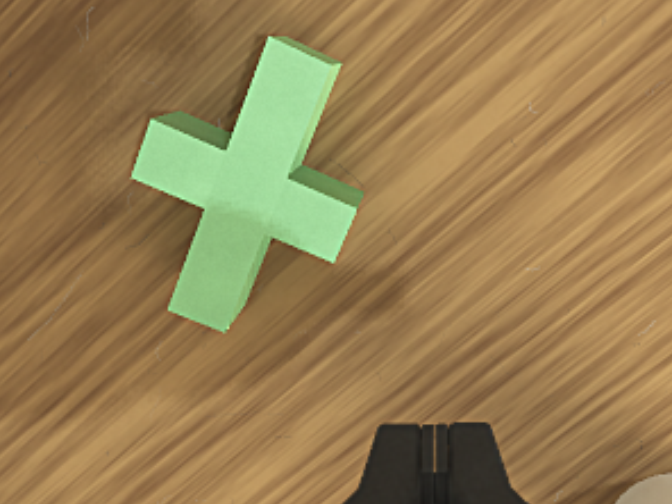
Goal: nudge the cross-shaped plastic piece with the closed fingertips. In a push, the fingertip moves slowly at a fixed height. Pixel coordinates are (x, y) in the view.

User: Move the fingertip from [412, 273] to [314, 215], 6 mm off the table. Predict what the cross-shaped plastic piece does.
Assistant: It slides along with almost no turn.
